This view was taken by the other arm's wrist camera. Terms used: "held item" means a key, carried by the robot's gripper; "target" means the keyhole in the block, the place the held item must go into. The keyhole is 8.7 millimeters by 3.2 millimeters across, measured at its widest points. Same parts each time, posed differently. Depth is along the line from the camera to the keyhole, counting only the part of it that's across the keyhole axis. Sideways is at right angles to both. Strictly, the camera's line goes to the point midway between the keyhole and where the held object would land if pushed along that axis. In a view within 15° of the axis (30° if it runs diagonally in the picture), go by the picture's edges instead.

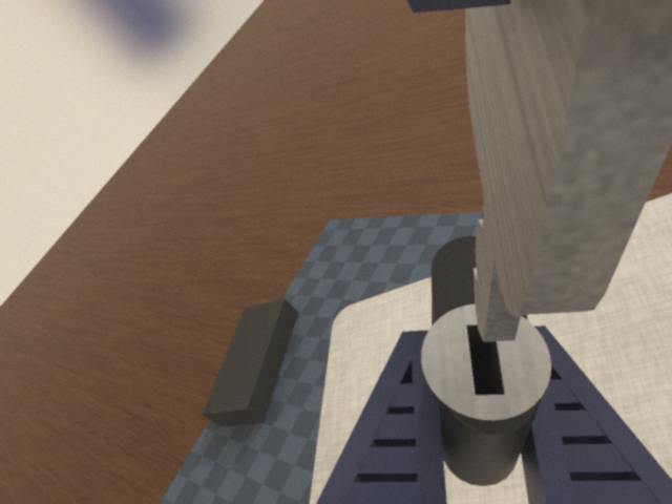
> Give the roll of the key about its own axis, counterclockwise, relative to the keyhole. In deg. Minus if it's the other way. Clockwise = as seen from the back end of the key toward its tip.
0
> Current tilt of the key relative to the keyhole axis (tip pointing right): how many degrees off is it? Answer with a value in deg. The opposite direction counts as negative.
0
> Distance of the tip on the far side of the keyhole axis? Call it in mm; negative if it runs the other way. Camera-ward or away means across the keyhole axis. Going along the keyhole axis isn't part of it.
-0.2
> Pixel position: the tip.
(490, 317)
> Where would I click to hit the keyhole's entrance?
(484, 358)
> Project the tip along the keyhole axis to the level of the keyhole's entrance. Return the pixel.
(484, 359)

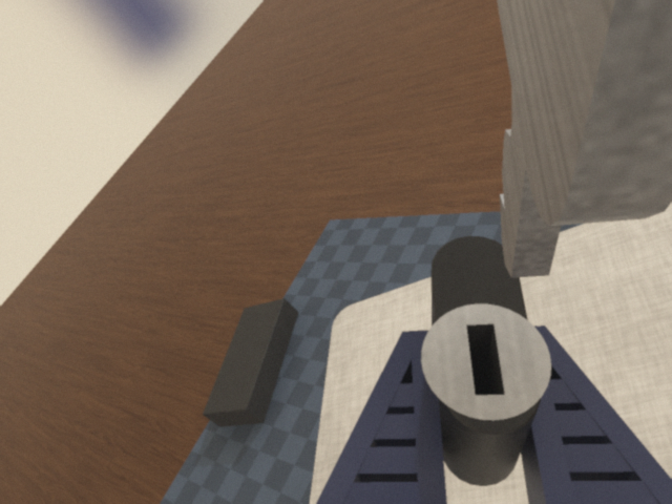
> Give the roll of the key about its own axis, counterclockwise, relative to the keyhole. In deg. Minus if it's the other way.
-1
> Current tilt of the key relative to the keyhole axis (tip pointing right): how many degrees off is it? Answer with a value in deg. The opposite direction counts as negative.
+2
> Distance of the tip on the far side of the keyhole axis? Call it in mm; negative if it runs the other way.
+0.9
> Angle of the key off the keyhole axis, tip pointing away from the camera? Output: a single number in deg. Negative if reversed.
+5
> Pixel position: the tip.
(520, 251)
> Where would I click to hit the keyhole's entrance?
(484, 358)
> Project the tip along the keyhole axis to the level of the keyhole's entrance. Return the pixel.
(499, 354)

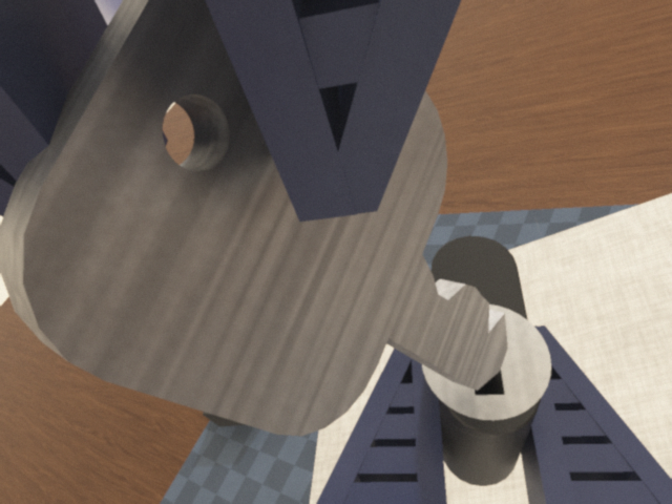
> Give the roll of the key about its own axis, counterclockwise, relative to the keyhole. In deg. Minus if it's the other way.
-30
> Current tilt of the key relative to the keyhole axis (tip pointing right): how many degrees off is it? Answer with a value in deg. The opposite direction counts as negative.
+27
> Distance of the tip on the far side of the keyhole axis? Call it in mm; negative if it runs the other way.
-2.3
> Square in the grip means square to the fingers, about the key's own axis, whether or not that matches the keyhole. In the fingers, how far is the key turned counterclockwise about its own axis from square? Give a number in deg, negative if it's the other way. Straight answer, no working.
-29
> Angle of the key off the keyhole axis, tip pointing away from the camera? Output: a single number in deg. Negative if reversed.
+12
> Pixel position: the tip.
(491, 355)
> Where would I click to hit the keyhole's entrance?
(484, 358)
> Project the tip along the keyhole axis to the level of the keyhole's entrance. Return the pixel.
(487, 378)

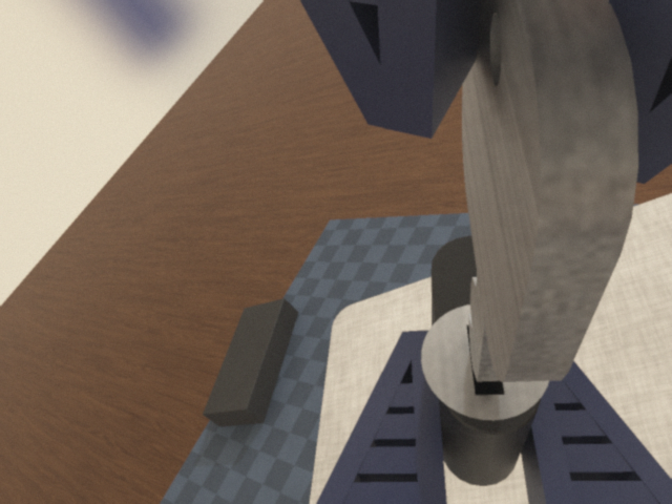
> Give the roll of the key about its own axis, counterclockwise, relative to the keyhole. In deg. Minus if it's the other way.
0
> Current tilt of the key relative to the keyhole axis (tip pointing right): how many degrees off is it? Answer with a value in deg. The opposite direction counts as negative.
0
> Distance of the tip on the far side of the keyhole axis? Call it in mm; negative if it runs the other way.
+0.1
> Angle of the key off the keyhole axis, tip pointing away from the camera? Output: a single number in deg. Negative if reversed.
0
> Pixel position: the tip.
(483, 357)
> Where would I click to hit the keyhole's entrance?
(484, 358)
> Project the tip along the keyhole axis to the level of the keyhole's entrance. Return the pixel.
(483, 357)

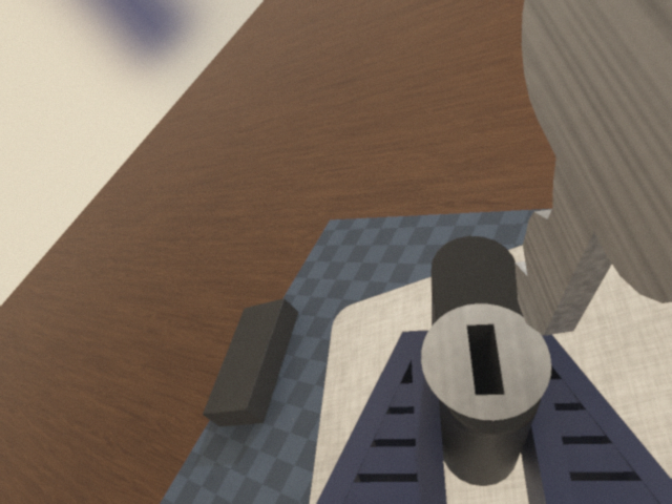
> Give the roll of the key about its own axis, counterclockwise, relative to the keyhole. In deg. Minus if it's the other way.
+9
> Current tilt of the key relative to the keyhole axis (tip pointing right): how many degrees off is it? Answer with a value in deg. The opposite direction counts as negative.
-4
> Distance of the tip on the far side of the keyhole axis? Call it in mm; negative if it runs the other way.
+1.6
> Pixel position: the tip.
(535, 310)
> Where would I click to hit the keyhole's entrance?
(484, 358)
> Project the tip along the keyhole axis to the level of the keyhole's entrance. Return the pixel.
(523, 355)
